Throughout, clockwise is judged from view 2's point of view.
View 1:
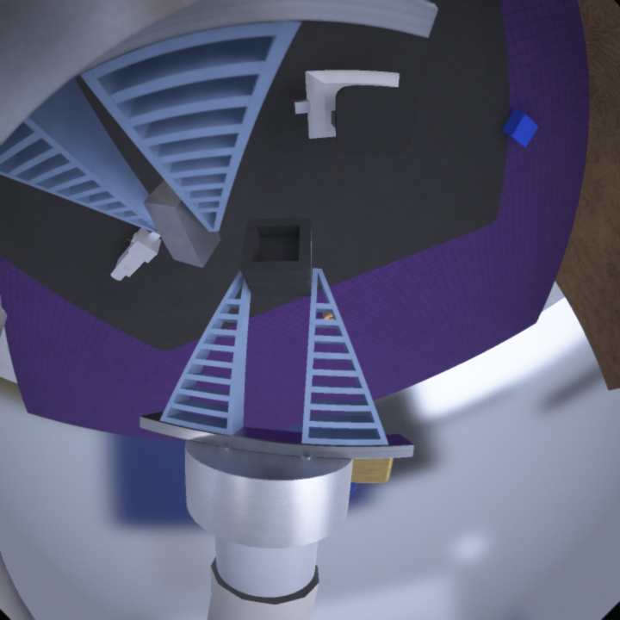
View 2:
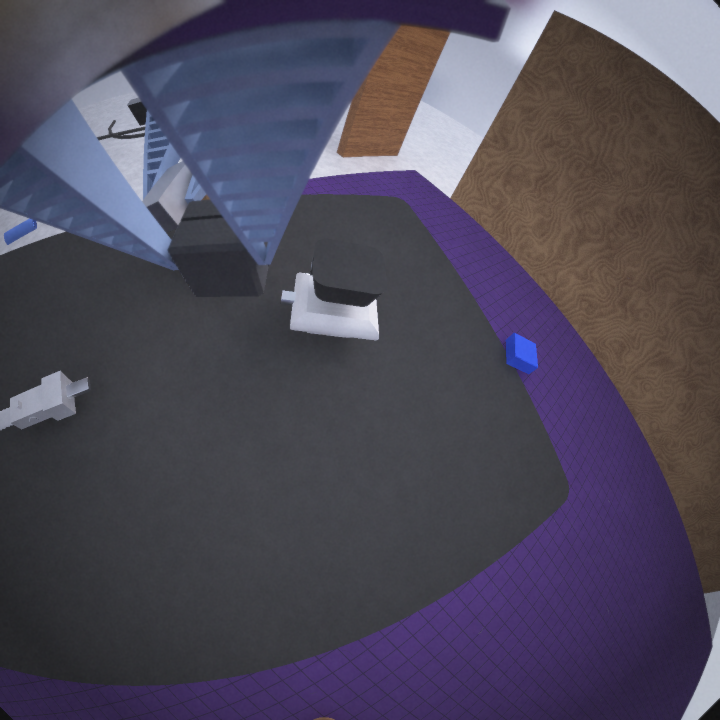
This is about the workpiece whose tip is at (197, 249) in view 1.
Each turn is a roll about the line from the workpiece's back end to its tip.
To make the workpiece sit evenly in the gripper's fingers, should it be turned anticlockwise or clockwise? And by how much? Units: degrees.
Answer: 17.7° clockwise
